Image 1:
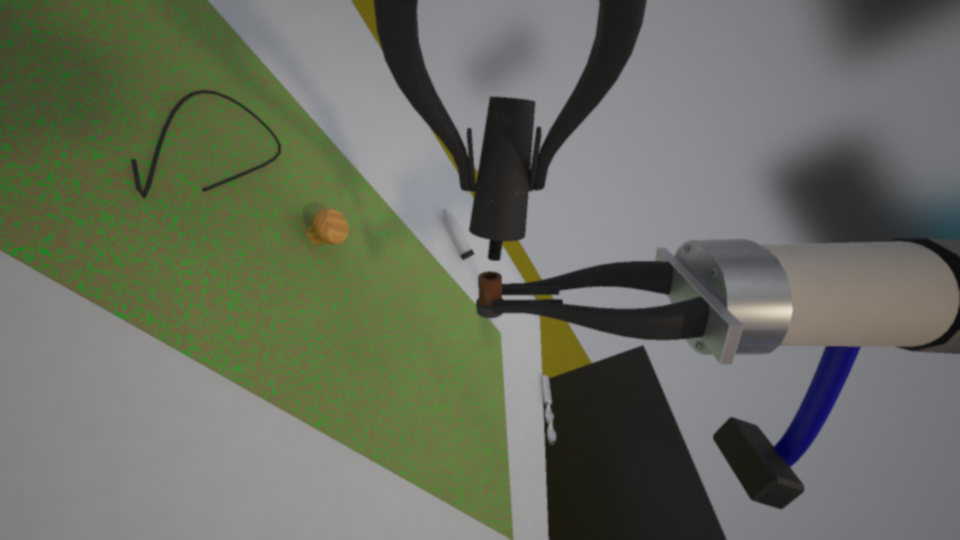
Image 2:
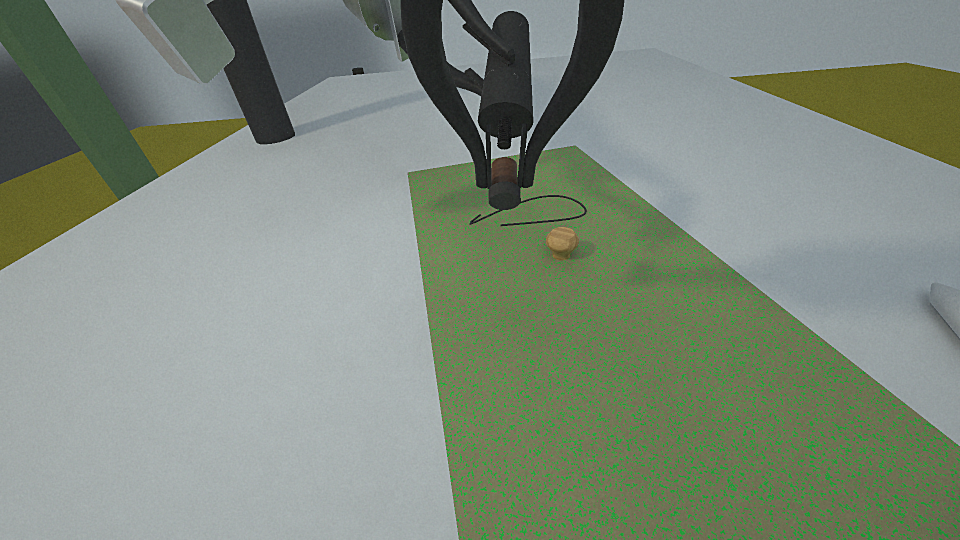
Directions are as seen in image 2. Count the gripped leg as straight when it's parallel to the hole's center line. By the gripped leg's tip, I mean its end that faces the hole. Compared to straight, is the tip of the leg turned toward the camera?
No

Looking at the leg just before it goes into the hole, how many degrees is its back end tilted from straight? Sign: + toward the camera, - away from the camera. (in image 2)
+6°

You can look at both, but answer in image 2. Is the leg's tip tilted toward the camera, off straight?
No.

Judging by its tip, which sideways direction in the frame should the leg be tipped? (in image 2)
Right

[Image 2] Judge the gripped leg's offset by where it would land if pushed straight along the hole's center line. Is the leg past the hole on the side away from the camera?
No

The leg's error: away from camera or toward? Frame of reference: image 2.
Toward the camera.
